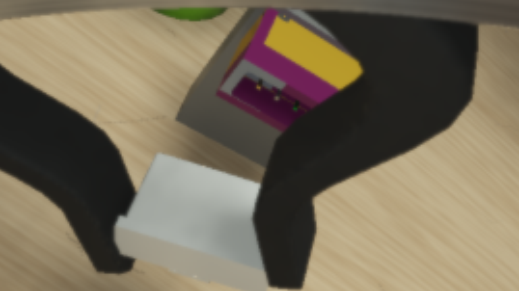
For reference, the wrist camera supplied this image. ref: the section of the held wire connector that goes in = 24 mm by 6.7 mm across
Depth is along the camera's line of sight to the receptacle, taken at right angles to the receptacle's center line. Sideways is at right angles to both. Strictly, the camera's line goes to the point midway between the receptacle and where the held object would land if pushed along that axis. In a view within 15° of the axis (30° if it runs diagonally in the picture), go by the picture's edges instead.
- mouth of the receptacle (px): x=293, y=114
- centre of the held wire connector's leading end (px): x=221, y=184
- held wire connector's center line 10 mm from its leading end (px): x=203, y=229
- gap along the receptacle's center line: 22.8 mm
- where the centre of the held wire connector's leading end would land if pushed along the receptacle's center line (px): x=255, y=94

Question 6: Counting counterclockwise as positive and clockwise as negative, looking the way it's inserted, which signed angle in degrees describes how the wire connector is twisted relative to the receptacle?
17°

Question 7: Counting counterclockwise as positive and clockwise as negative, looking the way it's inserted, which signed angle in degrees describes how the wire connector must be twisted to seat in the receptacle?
-17°

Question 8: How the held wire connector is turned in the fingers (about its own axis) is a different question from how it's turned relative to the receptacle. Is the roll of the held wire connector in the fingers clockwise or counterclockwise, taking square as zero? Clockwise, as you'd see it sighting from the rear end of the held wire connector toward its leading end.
clockwise

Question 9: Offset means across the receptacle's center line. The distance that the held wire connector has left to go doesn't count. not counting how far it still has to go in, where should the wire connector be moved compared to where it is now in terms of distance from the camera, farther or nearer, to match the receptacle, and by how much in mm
farther, 1.8 mm

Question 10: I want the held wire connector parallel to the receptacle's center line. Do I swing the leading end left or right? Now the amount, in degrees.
1 deg left

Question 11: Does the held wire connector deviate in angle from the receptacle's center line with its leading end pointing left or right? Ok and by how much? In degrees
1 deg right

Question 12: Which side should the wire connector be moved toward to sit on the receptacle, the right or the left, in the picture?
right

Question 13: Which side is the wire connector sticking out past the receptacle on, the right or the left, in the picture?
left
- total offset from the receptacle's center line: 8.2 mm
